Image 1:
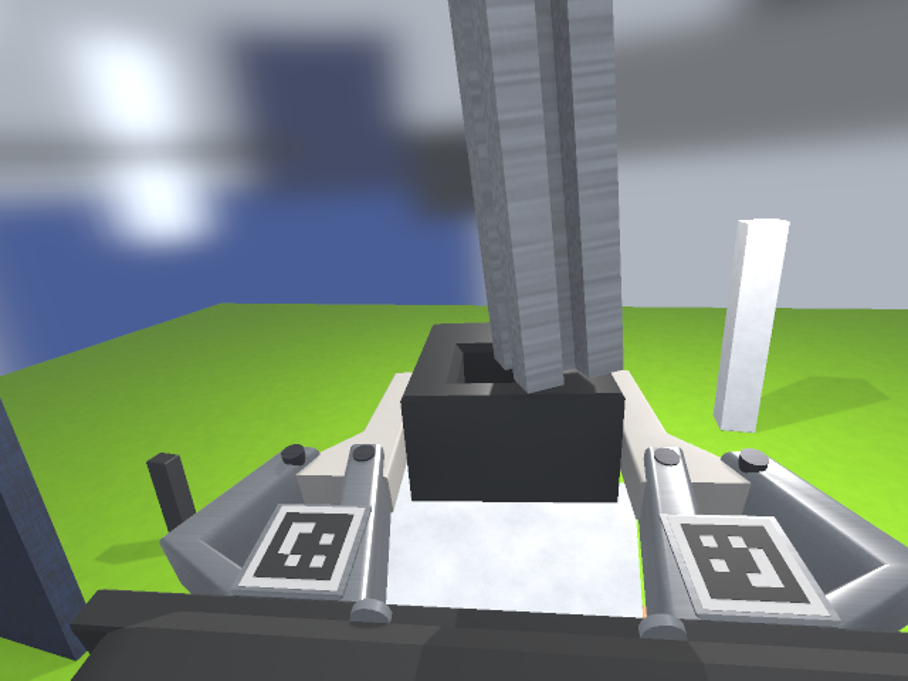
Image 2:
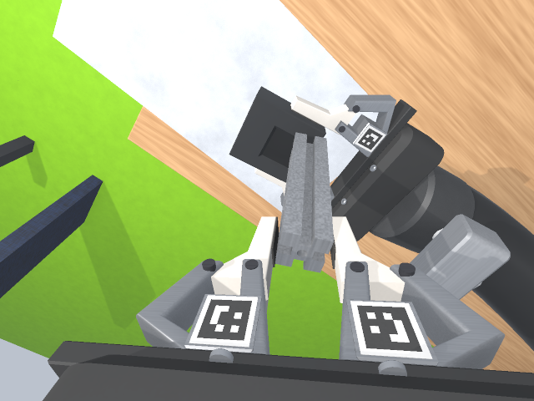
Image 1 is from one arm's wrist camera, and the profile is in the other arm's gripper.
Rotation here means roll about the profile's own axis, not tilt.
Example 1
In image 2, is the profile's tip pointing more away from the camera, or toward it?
Away
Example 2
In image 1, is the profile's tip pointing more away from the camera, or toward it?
Away
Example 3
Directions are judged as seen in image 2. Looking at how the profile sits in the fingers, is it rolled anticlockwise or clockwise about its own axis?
Clockwise
